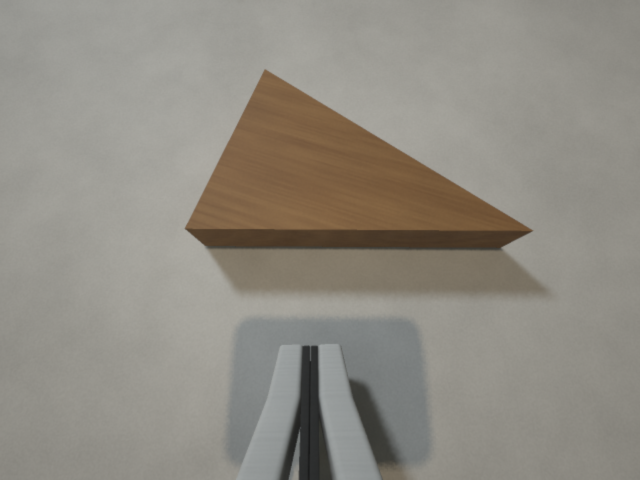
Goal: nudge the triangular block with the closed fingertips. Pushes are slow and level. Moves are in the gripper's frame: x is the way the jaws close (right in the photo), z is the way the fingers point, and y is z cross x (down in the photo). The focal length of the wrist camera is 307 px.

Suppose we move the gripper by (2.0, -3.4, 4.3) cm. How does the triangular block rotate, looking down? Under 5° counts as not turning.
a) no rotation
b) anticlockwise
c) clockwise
b
